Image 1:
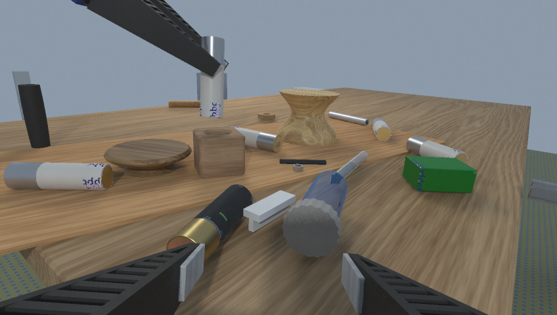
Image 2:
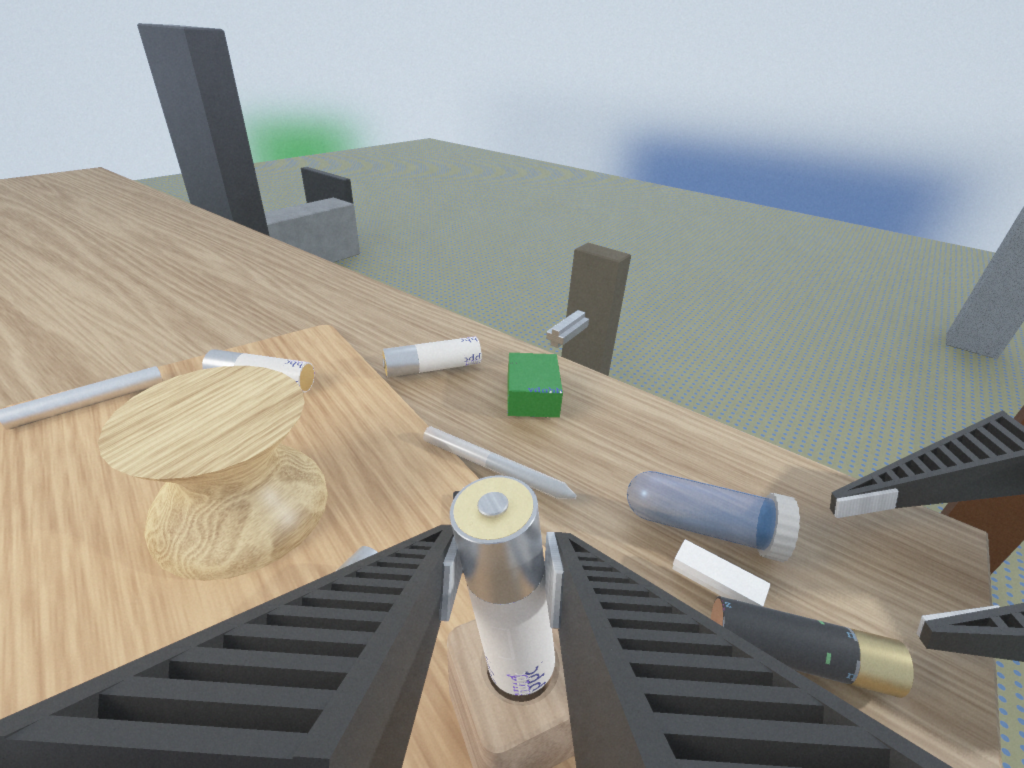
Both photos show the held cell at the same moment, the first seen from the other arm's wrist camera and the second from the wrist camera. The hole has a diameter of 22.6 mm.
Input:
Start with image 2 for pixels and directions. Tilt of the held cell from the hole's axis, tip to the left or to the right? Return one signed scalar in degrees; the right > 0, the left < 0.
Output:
9
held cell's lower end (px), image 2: (521,659)
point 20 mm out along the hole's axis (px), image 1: (217,110)
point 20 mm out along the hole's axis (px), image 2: (523,630)
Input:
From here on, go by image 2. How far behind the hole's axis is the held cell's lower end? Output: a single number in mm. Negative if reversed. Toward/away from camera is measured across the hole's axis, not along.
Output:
-5.9
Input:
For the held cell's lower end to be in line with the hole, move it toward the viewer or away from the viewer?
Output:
away
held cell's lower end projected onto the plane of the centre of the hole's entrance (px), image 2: (518,681)
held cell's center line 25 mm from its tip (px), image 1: (212,89)
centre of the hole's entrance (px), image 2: (520,662)
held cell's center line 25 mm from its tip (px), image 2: (513,614)
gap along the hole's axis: 13.5 mm
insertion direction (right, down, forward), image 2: [-0.05, 0.83, 0.56]
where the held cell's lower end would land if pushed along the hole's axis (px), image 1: (211,131)
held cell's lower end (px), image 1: (211,117)
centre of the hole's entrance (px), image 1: (218,131)
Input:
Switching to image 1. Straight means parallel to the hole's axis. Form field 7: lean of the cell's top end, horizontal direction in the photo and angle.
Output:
Right, 2°
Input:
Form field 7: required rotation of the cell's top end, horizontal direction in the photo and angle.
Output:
Left, 2°
